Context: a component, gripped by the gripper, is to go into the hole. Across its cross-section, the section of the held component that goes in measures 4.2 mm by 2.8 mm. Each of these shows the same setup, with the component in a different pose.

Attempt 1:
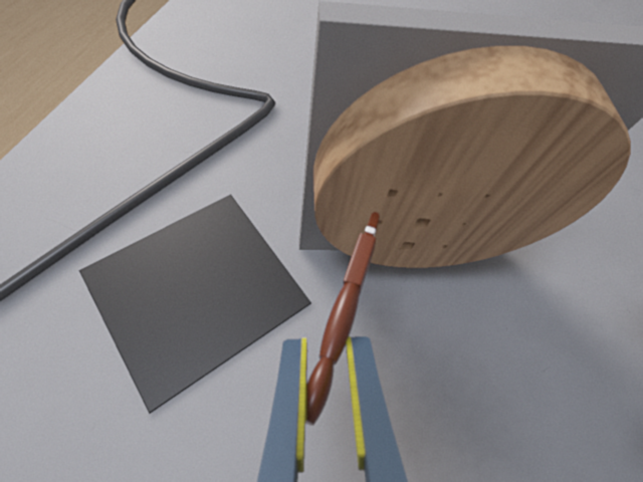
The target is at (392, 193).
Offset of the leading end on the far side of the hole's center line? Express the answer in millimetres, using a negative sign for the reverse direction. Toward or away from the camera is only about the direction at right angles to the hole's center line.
-5.6
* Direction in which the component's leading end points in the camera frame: [0.33, -0.78, 0.53]

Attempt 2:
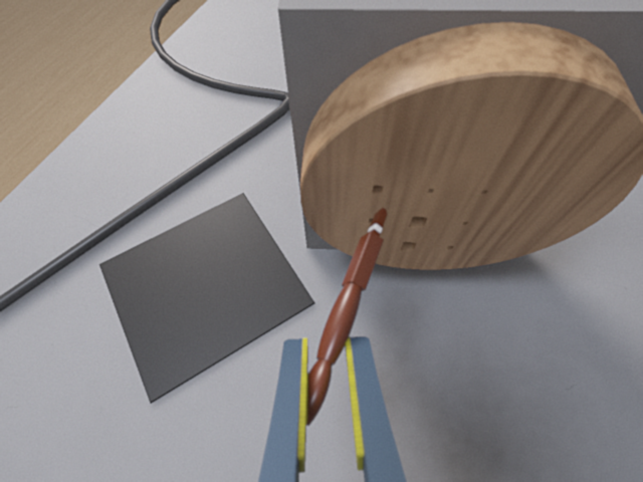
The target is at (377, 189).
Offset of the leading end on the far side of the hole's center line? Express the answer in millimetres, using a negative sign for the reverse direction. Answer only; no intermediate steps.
-1.1
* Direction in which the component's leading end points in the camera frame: [0.37, -0.81, 0.45]

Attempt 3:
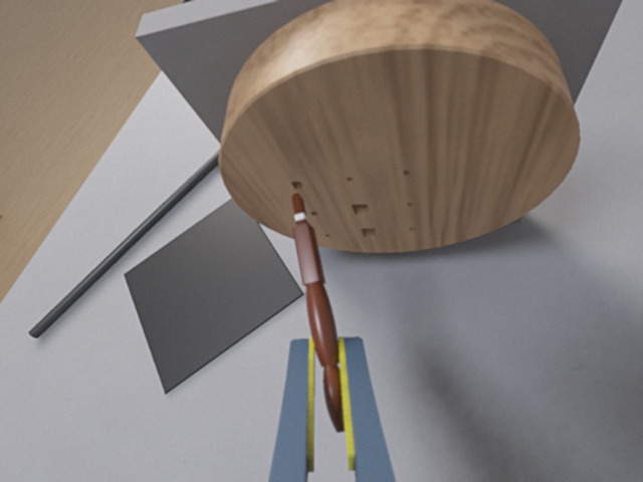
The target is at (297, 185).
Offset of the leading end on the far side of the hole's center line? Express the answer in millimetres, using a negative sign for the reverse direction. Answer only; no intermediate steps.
-6.8
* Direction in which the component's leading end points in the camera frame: [-0.20, -0.92, 0.34]

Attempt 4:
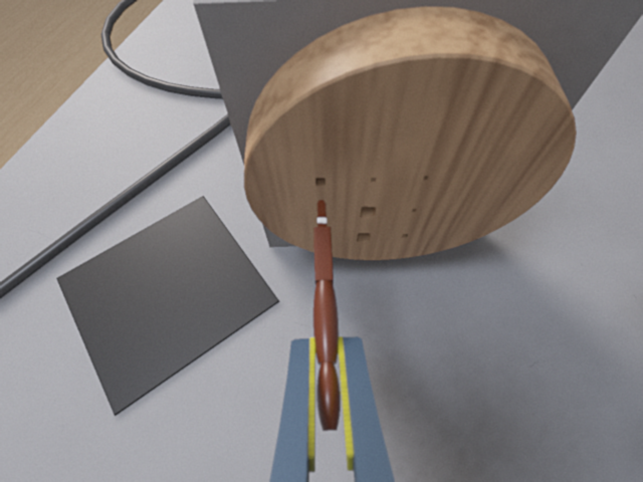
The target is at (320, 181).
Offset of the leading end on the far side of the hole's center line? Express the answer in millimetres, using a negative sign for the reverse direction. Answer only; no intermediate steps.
0.0
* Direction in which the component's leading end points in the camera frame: [-0.03, -0.88, 0.48]

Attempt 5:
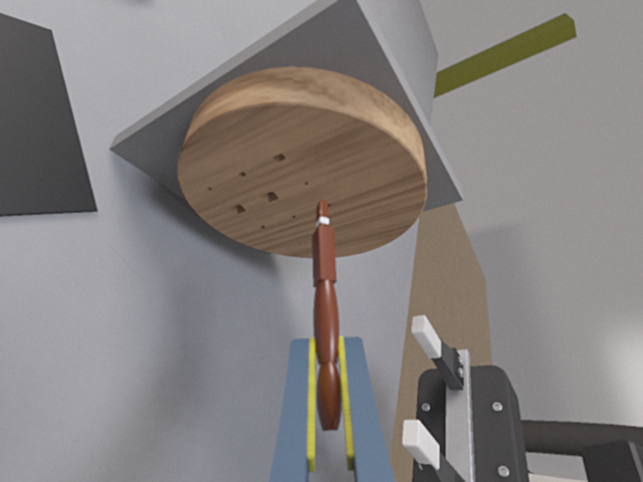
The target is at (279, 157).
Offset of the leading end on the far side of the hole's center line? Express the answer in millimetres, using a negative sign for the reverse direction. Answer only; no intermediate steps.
-12.7
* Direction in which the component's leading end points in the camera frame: [-0.03, -0.88, 0.48]
